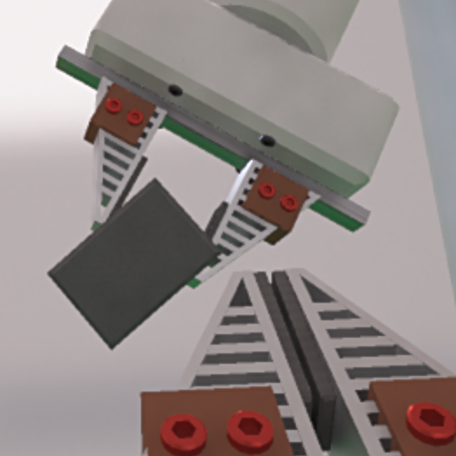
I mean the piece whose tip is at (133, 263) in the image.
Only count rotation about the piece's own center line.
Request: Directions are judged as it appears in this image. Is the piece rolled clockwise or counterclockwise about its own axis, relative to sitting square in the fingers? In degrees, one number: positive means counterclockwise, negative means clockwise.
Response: -19
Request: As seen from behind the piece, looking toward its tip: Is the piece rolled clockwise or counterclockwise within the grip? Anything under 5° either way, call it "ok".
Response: counterclockwise
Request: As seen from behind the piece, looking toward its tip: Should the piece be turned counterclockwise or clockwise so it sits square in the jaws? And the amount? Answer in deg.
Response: clockwise, 19°
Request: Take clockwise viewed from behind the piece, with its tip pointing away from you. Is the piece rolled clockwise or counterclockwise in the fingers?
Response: counterclockwise
